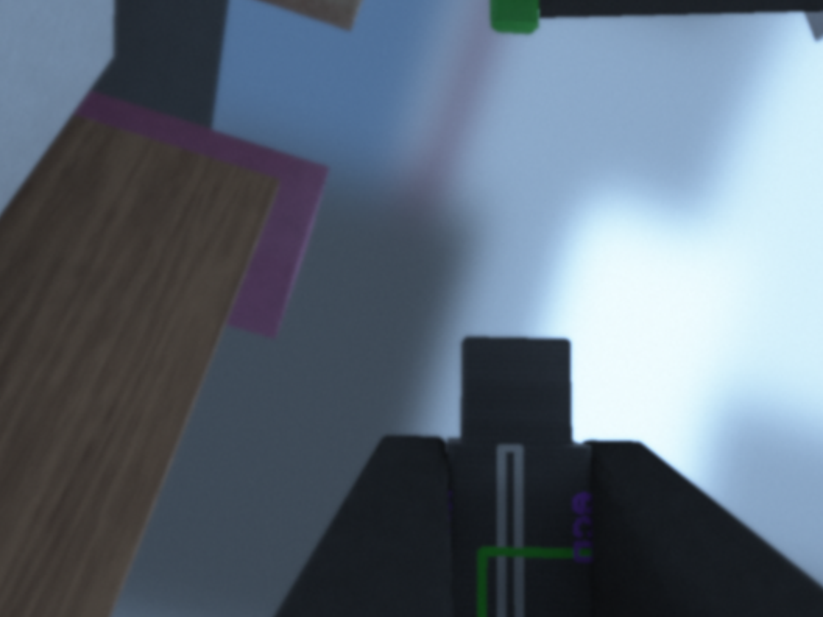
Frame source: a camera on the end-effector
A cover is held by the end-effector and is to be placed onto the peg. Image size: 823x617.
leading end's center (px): (514, 338)
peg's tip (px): (514, 31)
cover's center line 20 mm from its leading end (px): (514, 545)
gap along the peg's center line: 34.1 mm
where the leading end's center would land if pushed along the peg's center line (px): (509, 27)
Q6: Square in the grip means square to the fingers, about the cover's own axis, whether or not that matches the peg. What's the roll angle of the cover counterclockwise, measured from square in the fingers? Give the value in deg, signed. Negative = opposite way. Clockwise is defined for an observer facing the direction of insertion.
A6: 0
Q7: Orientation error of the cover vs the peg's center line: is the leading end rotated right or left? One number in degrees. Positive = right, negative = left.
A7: +1
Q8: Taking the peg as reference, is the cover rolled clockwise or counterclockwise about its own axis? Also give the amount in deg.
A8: counterclockwise, 8 degrees
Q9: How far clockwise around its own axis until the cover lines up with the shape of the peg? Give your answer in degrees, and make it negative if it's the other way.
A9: +8
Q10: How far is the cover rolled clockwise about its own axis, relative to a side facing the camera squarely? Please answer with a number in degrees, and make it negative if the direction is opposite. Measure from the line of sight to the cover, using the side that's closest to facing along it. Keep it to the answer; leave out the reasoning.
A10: +6
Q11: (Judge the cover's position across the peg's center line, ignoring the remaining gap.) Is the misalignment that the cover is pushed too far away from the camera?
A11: No
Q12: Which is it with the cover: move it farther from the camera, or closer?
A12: Move it farther from the camera, 1.0 mm.
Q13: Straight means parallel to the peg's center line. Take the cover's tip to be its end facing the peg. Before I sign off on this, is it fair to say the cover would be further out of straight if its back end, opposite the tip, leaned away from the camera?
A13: No
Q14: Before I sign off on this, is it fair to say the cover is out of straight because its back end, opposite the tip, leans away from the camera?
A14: No
